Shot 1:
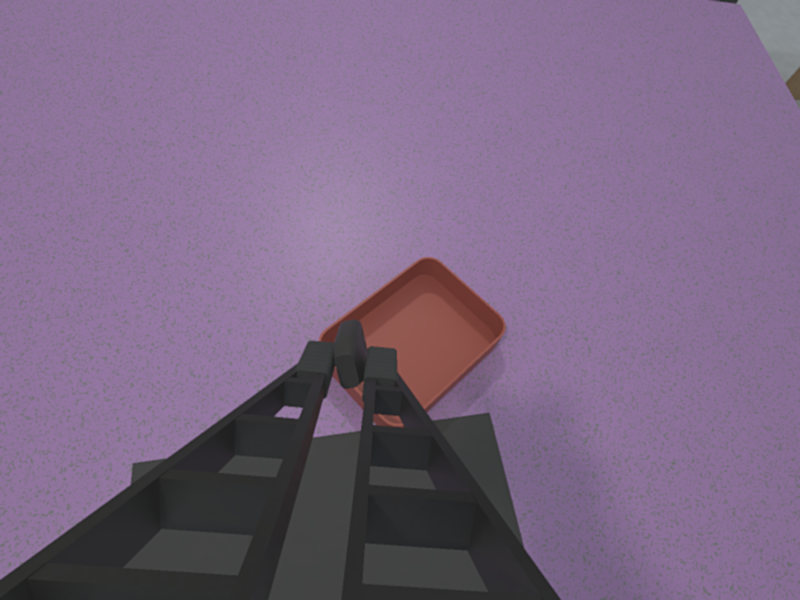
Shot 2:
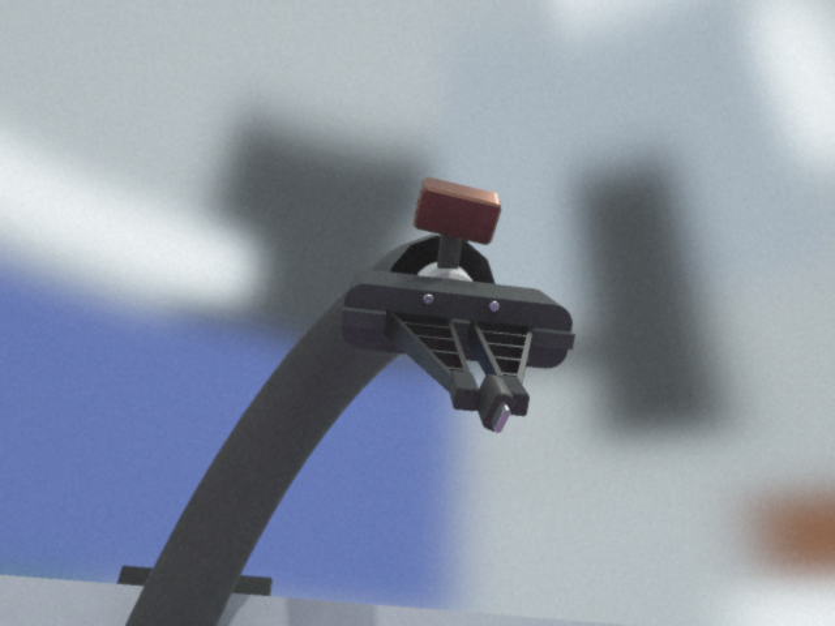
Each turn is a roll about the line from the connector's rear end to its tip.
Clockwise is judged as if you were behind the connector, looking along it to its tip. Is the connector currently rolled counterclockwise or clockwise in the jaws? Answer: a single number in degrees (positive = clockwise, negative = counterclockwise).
-17

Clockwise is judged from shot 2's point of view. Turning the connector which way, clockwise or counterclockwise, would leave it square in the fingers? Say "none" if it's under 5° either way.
Counterclockwise
